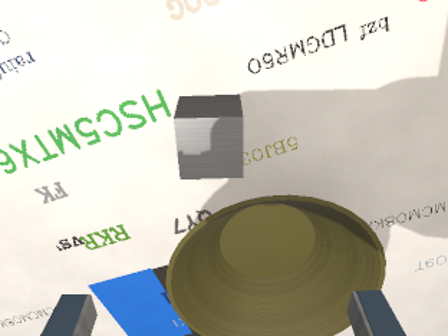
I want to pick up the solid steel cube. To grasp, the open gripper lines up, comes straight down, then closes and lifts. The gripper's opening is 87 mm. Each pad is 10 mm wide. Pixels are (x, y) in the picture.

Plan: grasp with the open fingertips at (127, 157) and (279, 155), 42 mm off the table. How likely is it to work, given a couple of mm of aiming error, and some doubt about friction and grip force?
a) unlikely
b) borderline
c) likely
a
